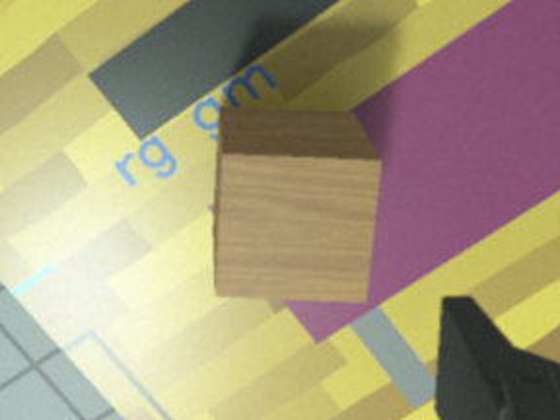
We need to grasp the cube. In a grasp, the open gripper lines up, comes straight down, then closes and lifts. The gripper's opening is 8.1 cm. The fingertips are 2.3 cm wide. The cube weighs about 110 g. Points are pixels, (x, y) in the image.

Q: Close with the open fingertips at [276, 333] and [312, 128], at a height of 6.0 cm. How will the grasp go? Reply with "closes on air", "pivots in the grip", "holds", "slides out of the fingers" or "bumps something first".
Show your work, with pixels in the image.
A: Way in: clear.
Between the pads: nothing. They close 0.4 cm short of it.
Answer: closes on air
